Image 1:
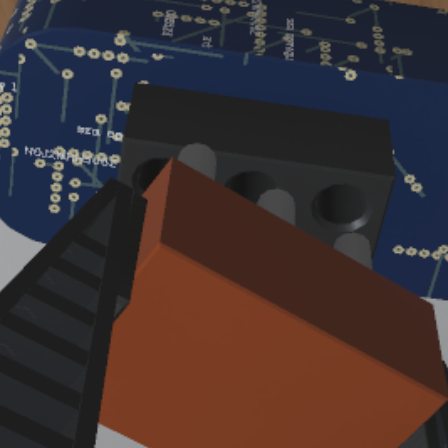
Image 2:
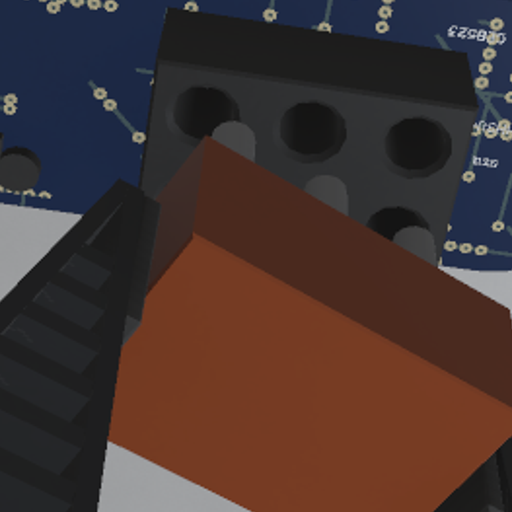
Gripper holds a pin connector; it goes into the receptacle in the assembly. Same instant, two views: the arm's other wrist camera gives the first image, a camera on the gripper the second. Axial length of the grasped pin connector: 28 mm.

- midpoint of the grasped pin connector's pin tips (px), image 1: (249, 235)
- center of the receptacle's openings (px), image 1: (246, 229)
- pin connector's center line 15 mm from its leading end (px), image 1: (246, 314)
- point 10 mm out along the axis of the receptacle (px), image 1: (243, 281)
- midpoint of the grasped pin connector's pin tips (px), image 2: (294, 229)
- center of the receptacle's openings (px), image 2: (300, 176)
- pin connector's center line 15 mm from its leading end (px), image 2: (291, 320)
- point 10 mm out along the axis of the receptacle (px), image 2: (299, 228)
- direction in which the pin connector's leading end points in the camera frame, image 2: [0.01, -0.45, 0.89]
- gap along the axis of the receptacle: 5.2 mm
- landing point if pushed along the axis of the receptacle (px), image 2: (294, 202)
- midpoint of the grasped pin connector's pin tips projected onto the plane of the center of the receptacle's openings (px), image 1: (251, 209)
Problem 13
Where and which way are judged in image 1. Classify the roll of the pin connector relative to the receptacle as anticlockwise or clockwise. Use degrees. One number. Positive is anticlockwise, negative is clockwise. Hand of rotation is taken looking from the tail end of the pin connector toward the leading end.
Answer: -25
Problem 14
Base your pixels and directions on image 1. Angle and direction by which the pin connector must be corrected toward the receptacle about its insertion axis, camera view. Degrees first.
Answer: 25° counterclockwise
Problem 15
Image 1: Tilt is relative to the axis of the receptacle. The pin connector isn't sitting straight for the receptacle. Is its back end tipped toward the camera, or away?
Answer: Toward
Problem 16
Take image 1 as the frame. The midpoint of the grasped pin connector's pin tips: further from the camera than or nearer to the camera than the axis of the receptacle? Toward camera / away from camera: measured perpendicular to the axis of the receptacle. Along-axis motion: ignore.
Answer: nearer
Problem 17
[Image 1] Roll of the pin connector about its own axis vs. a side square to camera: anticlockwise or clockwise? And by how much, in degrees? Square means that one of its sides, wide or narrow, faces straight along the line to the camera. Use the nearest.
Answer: clockwise, 32°
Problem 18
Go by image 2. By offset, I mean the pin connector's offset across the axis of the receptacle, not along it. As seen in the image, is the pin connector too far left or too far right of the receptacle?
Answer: Too far left
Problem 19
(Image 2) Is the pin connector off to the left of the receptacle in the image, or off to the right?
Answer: It's off to the left.
